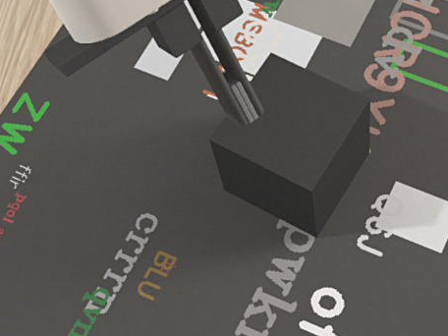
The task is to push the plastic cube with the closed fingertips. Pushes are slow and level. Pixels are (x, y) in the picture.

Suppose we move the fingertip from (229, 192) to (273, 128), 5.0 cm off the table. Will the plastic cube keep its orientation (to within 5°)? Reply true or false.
false
